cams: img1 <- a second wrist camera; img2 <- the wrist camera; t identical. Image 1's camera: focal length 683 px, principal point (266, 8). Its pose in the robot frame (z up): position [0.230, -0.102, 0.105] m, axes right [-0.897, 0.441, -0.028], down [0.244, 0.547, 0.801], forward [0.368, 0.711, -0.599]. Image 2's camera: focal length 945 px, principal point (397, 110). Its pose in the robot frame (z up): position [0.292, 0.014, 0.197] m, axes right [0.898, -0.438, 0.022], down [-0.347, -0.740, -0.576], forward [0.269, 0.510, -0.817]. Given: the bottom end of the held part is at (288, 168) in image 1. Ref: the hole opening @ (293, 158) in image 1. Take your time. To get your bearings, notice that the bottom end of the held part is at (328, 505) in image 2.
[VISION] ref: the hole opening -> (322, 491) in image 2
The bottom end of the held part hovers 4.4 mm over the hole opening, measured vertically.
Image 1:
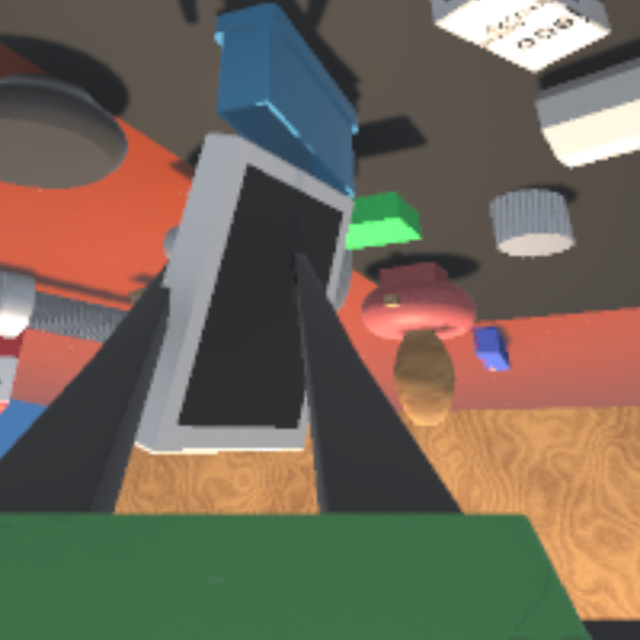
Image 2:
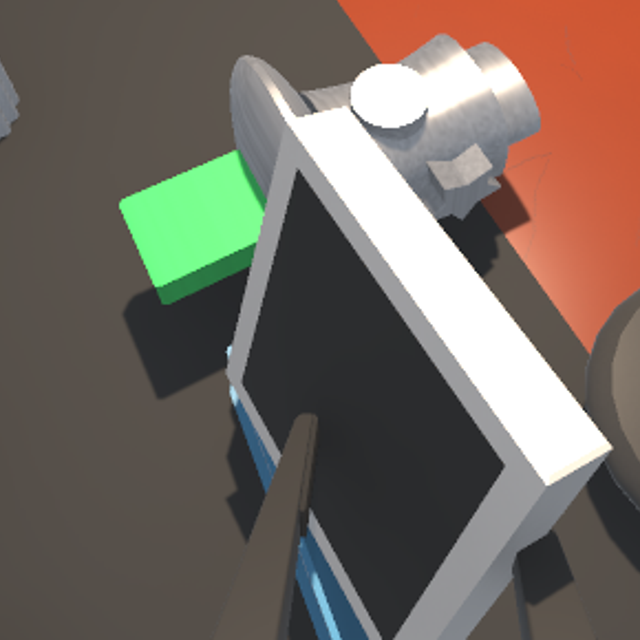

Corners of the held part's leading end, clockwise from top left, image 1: (211, 132), (240, 135), (351, 198), (326, 194)
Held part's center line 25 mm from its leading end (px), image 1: (264, 268)
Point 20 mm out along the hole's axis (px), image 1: (292, 232)
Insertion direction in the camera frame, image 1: [0.03, -0.80, 0.60]
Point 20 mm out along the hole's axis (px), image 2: (317, 459)
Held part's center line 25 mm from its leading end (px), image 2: (362, 426)
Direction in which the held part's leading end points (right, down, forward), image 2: [-0.25, 0.74, 0.63]
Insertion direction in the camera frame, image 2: [-0.02, 0.58, 0.82]
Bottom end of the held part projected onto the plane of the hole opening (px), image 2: (329, 511)
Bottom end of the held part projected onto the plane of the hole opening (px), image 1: (288, 153)
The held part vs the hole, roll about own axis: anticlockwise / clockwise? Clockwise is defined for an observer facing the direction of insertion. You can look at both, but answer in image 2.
Anticlockwise
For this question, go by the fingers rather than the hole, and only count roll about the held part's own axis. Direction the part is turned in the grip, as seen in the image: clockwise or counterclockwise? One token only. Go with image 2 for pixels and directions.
counterclockwise
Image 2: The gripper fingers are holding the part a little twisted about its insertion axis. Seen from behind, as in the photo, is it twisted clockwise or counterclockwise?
Counterclockwise
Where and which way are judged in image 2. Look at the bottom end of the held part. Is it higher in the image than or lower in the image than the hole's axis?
Lower
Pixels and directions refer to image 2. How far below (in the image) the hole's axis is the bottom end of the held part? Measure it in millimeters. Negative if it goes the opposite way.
+3.2
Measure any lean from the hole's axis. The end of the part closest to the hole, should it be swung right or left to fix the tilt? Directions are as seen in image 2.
It should be swung right.
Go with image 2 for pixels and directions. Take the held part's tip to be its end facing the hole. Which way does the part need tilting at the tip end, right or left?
Right
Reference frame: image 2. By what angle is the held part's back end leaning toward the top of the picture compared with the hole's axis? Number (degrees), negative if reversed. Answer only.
+13.7
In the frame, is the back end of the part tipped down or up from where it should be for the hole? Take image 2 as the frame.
up
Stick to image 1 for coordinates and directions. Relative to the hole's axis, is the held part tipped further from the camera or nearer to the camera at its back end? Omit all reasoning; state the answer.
Further
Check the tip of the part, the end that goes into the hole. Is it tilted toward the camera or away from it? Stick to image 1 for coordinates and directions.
Toward the camera
